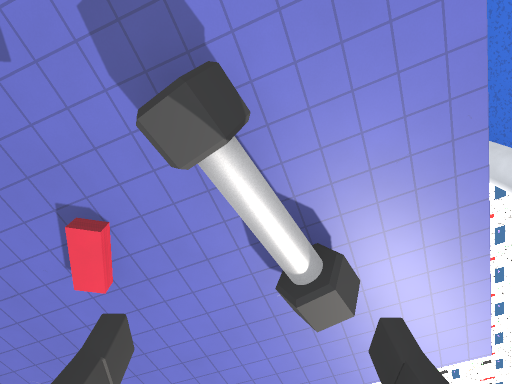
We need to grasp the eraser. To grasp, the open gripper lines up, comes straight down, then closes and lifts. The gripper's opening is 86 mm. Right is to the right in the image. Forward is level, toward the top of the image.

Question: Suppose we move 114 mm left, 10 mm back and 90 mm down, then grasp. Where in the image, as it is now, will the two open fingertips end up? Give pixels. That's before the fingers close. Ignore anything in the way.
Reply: (18, 222) and (147, 225)

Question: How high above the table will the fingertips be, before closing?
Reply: 3 mm

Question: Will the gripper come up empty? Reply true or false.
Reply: false
